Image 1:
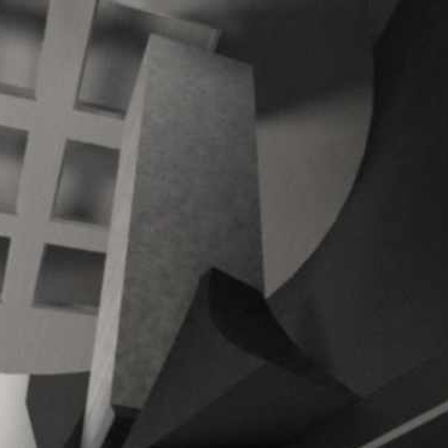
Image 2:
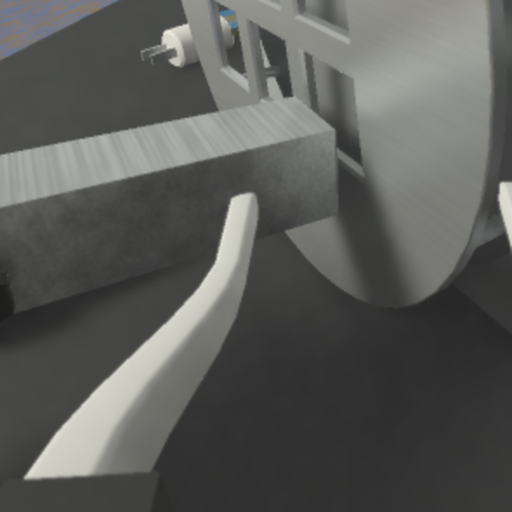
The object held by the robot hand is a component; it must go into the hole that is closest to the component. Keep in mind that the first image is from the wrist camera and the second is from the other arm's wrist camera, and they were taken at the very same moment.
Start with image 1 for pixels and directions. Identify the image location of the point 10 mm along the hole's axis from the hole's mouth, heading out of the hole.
(146, 92)
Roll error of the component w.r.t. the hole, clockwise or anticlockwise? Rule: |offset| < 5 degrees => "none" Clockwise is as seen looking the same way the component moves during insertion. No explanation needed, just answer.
none
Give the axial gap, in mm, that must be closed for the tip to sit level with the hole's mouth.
4.9 mm
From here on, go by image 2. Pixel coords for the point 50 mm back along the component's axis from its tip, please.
(133, 199)
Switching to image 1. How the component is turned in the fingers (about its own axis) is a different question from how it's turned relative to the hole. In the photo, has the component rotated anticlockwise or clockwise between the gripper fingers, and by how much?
It has rotated 17° anticlockwise between the fingers.
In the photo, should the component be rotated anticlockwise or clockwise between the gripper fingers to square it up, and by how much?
It should be rotated 17° clockwise between the fingers.
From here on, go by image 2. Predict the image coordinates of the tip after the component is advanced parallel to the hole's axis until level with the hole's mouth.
(334, 147)
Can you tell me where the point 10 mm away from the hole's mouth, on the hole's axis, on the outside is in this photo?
(298, 124)
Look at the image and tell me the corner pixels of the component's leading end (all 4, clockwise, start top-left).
(301, 100), (336, 130), (338, 208), (303, 171)
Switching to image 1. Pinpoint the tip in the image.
(186, 91)
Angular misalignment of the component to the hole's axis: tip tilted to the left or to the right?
Right
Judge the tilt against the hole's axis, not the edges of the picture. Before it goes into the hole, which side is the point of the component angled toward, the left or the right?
It's angled toward the right.
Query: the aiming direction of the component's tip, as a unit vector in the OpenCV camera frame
[0.02, -0.78, 0.62]
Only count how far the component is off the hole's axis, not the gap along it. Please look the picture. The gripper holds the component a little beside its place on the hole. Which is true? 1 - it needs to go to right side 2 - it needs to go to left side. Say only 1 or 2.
2
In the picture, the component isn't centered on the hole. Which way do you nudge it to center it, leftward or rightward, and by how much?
Leftward, 10.0 mm
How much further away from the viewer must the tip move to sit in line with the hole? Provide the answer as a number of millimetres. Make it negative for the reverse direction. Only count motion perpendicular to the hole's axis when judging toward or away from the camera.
-4.1
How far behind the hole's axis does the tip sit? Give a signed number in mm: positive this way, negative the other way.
4.1
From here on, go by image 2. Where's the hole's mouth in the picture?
(330, 113)
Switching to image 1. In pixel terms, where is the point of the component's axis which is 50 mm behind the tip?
(179, 228)
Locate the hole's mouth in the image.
(144, 70)
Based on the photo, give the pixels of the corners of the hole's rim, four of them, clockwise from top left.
(99, 1), (217, 31), (182, 130), (77, 107)
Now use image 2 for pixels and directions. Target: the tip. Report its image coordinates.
(319, 152)
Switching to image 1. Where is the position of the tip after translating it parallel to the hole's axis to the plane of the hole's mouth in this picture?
(184, 81)
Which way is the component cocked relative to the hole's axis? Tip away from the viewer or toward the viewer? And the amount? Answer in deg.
Toward, 1 degree
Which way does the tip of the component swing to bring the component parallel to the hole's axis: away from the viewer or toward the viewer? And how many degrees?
Away, 1 degree
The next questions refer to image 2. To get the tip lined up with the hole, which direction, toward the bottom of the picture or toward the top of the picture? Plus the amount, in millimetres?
Up, 9.3 mm
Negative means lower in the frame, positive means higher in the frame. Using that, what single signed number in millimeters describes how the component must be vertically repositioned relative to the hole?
+9.3 mm
